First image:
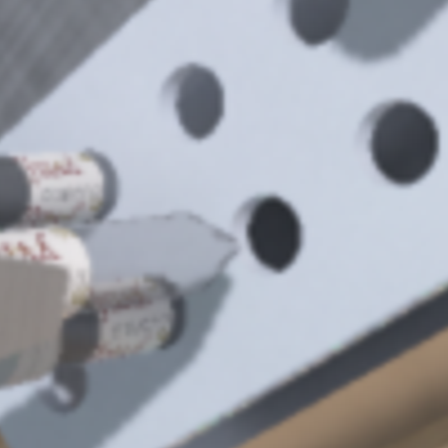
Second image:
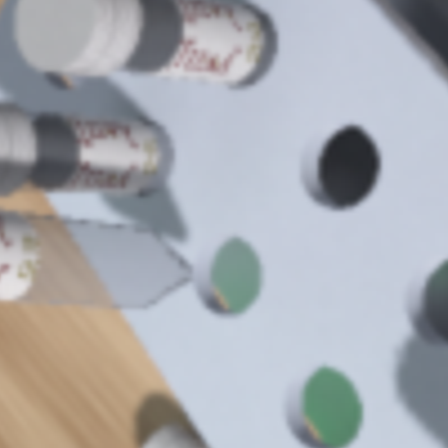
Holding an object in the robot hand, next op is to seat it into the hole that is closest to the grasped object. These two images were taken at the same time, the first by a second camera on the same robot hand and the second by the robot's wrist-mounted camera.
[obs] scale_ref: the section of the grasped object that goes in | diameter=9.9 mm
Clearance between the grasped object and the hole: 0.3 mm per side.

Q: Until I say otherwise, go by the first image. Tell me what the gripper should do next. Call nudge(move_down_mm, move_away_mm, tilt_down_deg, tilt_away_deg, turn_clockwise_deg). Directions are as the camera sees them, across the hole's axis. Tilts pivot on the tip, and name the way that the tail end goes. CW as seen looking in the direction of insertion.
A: nudge(-1.0, -0.7, -1, -5, 0)
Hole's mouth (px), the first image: (265, 234)
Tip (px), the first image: (232, 246)
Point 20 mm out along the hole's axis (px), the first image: (173, 245)
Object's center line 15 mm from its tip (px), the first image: (151, 258)
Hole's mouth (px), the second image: (226, 275)
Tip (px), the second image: (185, 273)
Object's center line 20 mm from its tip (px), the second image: (73, 262)
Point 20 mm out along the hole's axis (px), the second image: (124, 279)
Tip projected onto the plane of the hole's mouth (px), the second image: (219, 272)
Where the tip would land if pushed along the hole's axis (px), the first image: (262, 243)

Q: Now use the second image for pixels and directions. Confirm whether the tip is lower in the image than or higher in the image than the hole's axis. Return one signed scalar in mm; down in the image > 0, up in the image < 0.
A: 0

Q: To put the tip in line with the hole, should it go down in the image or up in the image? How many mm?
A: 0 mm
